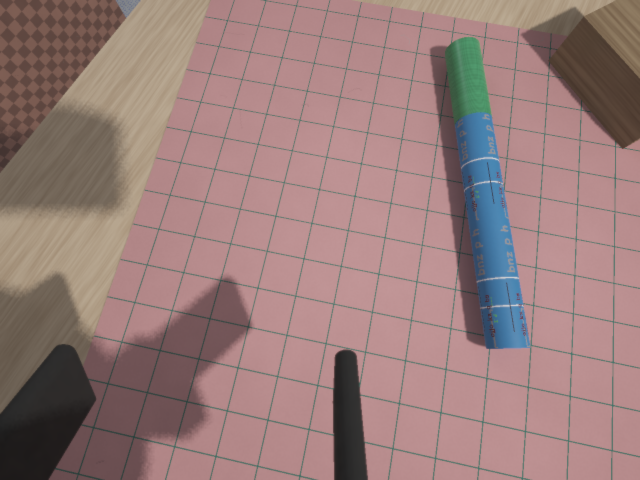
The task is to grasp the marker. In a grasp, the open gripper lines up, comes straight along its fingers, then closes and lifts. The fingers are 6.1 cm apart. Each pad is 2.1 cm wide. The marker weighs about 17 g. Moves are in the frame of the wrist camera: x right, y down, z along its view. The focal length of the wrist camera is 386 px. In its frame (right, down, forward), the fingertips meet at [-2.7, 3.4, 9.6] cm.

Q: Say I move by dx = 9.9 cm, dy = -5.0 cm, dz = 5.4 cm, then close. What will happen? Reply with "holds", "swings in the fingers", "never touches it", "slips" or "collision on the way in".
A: never touches it

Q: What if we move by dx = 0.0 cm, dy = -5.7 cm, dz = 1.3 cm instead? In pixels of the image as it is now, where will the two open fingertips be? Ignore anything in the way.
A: [116, 154] and [331, 157]

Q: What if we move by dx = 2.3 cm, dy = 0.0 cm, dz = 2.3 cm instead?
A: [206, 347] and [404, 351]
